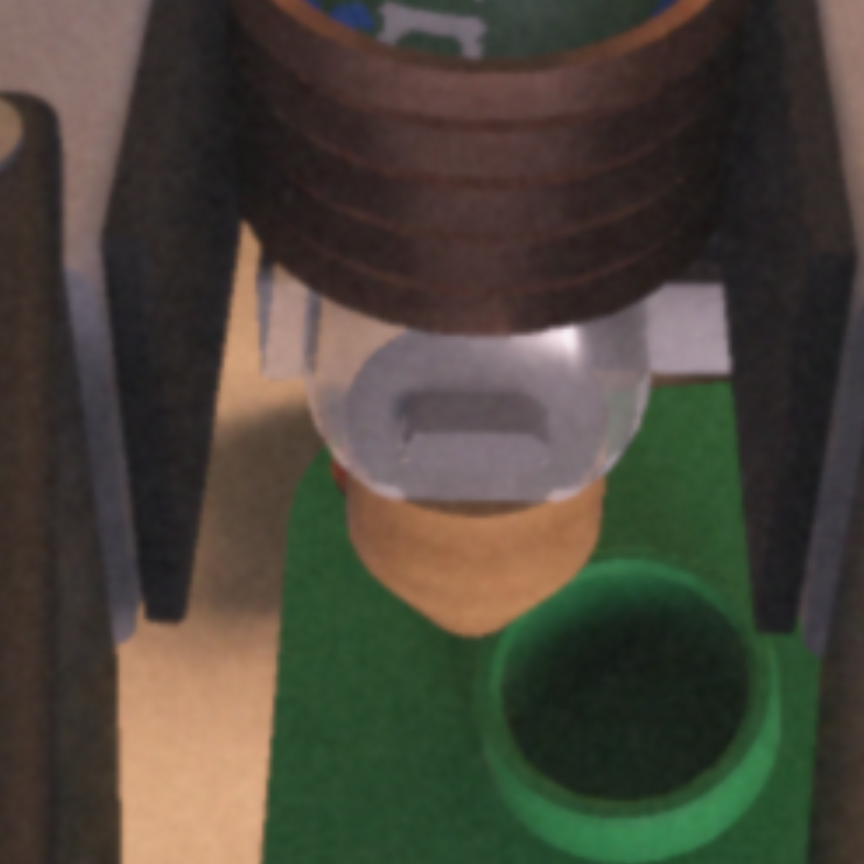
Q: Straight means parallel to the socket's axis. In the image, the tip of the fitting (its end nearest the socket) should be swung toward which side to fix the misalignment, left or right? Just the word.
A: right
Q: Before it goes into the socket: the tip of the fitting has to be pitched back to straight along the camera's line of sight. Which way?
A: Away from the lens
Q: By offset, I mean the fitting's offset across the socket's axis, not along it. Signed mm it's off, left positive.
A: 8 mm
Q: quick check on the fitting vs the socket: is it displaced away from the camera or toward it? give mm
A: away from the camera, 4 mm
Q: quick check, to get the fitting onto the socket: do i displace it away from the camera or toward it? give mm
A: toward the camera, 4 mm
